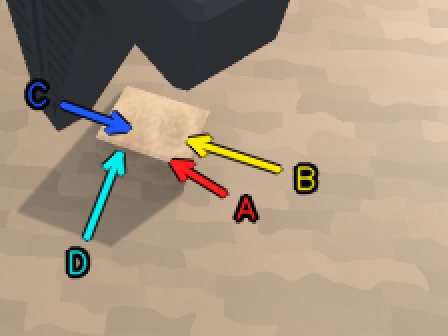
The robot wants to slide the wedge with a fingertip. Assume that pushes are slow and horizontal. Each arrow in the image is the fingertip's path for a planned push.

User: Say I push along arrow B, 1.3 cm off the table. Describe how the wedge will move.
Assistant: It slides along with almost no turn.
